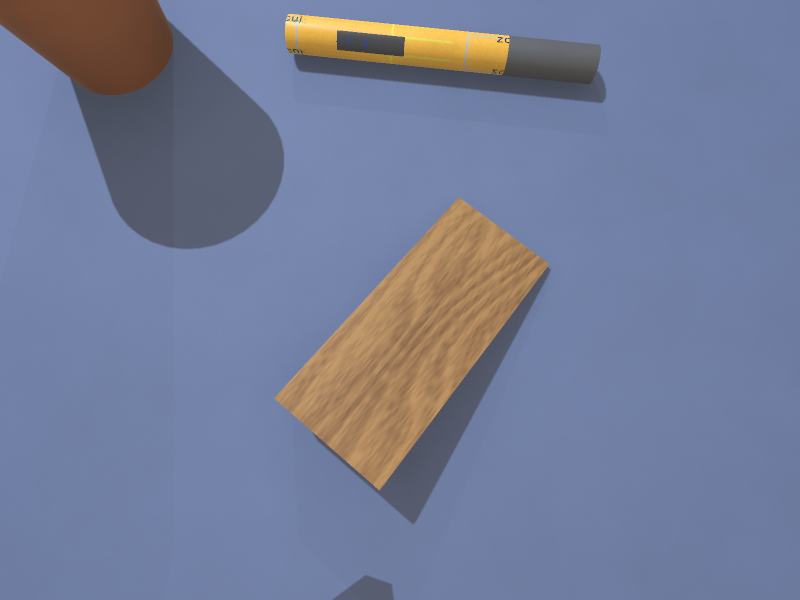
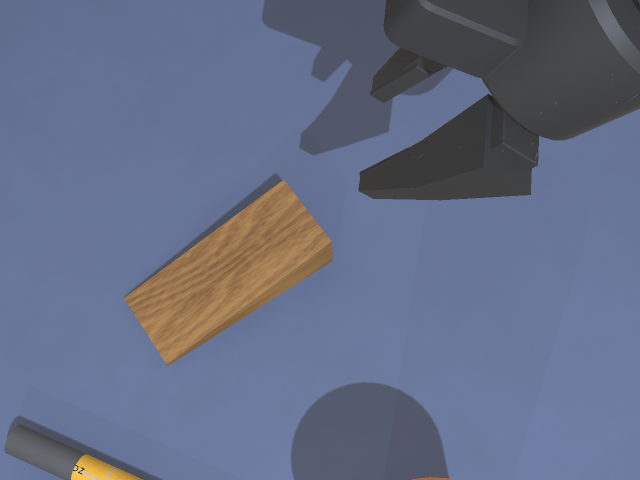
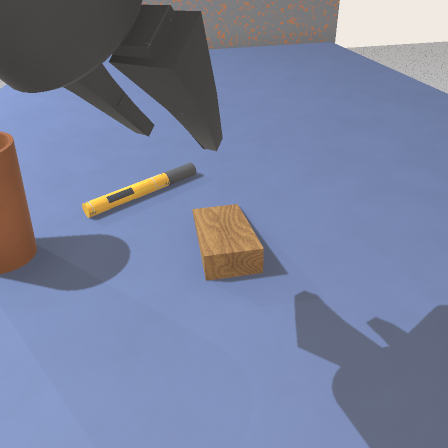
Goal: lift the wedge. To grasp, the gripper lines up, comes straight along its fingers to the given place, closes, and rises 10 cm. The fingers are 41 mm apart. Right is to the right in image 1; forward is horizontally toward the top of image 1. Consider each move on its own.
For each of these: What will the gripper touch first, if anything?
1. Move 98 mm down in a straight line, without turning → Nothing
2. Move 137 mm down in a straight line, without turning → The table
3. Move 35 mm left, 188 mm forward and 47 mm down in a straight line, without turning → The cup
